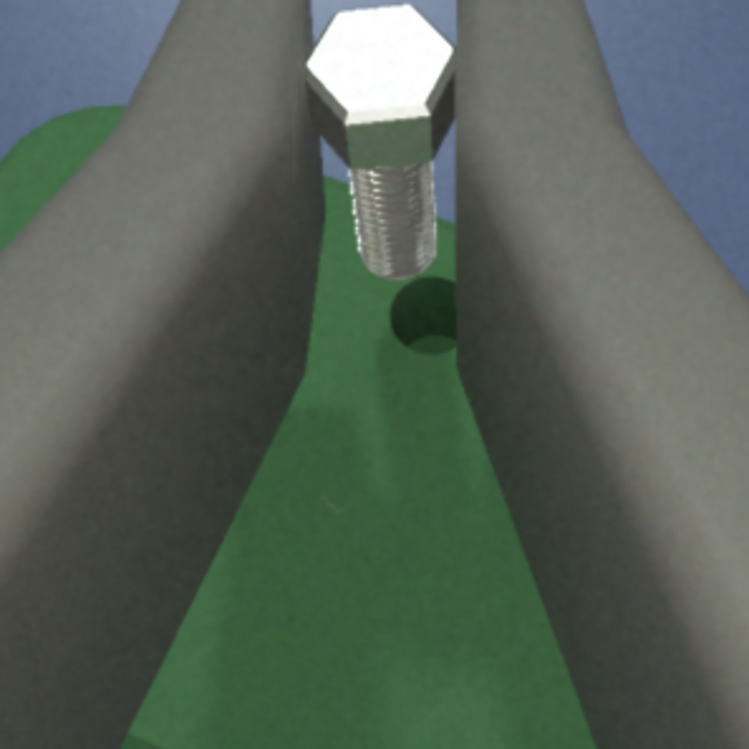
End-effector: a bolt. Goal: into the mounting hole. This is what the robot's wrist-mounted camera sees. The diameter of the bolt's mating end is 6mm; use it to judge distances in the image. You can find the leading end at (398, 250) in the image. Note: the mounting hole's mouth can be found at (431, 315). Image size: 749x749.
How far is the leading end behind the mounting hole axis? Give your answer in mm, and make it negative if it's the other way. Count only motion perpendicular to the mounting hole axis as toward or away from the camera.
2.9
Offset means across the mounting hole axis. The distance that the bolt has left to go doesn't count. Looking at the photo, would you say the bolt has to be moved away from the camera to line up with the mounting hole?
No
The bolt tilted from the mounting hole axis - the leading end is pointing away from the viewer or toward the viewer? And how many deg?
toward, 6°
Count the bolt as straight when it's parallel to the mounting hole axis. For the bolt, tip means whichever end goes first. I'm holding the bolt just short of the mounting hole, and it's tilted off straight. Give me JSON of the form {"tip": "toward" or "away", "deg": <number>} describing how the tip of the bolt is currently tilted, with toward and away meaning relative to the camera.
{"tip": "toward", "deg": 6}
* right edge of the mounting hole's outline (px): (474, 311)
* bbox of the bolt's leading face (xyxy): [361, 218, 436, 282]
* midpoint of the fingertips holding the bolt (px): (388, 110)
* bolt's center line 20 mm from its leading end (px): (383, 91)
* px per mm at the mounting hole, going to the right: 12.5
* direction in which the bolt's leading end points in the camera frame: [0.01, 0.59, 0.81]
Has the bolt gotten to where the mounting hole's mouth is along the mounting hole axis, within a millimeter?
no
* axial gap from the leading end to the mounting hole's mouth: 6.5 mm
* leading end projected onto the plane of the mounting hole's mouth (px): (401, 284)
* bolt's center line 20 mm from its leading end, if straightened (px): (386, 118)
